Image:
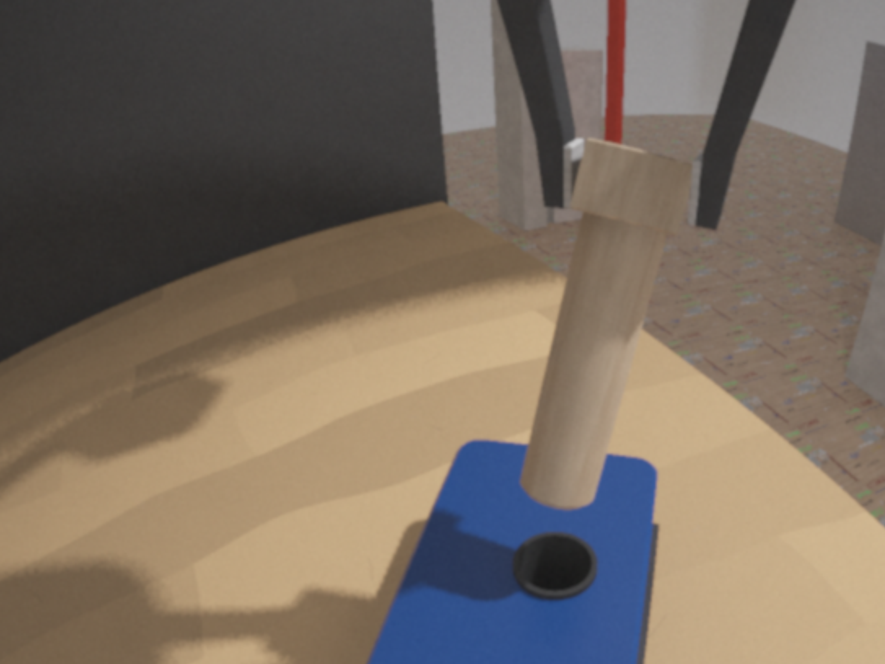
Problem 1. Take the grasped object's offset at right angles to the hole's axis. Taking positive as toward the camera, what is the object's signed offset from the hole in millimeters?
-1.6 mm

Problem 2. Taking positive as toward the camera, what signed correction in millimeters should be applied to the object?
+1.6 mm

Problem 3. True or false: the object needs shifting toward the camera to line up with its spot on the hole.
True

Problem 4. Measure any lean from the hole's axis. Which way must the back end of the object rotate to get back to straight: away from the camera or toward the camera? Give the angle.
Toward the camera, 17°

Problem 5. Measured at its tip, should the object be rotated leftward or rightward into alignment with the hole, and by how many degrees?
Rightward, 13°
